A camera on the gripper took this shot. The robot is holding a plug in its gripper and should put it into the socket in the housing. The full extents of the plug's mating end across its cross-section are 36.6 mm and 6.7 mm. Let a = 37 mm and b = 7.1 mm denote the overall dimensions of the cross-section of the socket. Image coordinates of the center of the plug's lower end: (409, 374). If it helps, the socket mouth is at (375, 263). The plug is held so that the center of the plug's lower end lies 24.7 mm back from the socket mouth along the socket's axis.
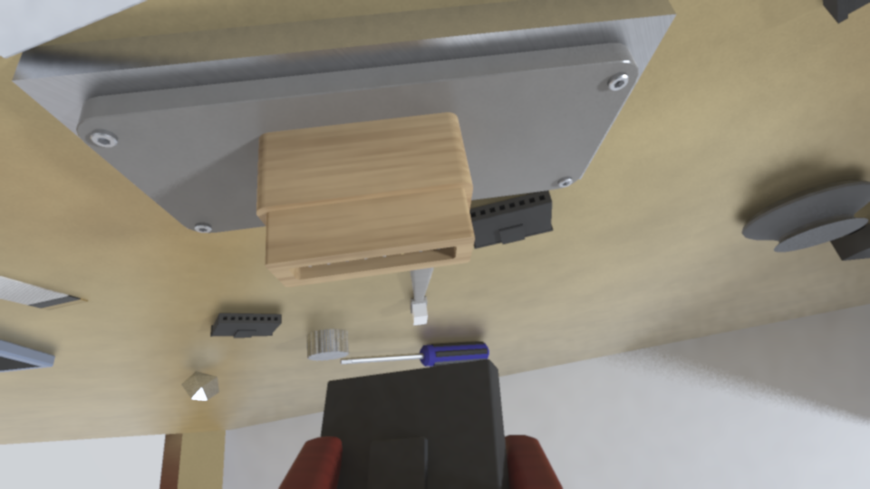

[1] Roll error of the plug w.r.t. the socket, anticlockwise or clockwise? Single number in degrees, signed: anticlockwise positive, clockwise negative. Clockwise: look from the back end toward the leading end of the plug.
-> 21

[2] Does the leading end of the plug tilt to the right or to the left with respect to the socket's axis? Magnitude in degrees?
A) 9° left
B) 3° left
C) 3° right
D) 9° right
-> D

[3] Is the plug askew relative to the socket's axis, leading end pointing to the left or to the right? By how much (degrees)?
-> 9° right

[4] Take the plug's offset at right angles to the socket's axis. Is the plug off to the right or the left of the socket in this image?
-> The right

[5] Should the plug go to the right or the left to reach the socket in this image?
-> The left

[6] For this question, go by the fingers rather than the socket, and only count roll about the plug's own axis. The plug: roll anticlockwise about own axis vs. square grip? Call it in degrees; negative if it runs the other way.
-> 21

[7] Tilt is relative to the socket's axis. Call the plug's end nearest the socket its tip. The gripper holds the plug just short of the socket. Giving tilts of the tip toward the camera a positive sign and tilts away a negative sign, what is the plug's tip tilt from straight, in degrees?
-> -9°

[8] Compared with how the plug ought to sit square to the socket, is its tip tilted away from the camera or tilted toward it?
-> Away from the camera

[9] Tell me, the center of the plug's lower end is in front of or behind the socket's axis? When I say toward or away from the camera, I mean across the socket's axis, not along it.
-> behind

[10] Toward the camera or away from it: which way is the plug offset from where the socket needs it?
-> Away
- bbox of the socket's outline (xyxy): [287, 246, 457, 280]
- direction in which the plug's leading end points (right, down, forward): [-0.01, -0.83, 0.56]
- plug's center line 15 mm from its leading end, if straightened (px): (419, 453)
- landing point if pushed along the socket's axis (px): (396, 266)
